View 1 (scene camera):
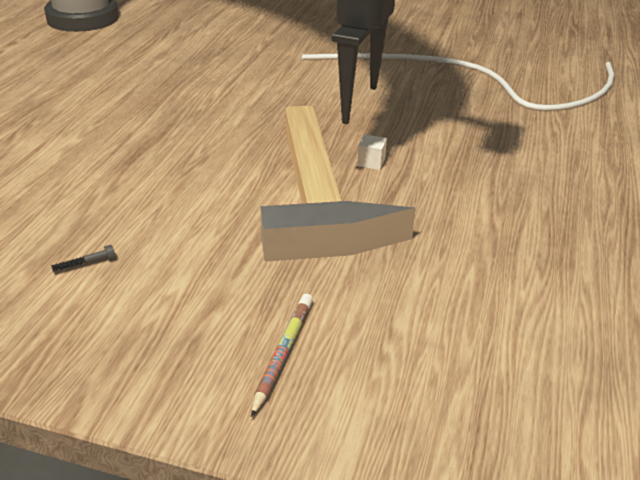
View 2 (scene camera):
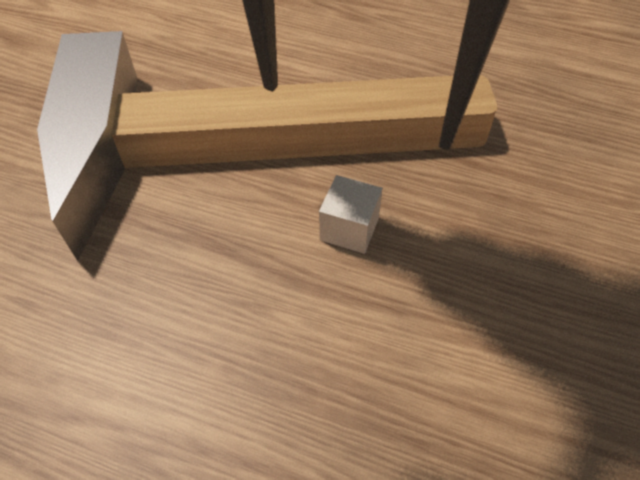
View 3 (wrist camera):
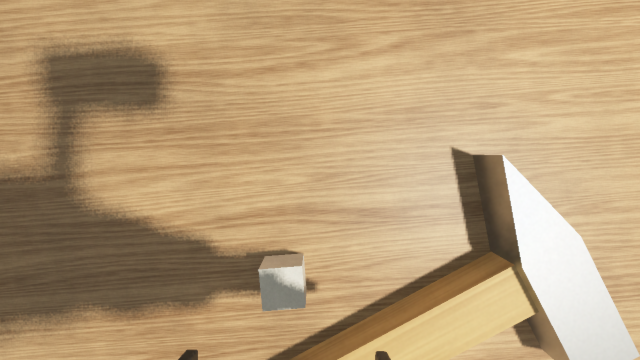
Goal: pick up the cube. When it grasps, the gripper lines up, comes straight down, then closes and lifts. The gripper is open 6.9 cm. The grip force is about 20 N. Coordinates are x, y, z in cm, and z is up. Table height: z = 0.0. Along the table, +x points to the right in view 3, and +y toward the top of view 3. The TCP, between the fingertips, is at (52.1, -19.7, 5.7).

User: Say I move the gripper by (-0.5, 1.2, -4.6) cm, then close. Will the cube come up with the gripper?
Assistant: Yes.

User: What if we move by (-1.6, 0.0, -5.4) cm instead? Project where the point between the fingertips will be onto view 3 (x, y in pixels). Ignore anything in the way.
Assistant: (265, 297)

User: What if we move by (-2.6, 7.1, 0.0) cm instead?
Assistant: (214, 173)

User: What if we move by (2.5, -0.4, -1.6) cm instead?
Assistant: (346, 341)

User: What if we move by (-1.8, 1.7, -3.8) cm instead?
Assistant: (257, 279)
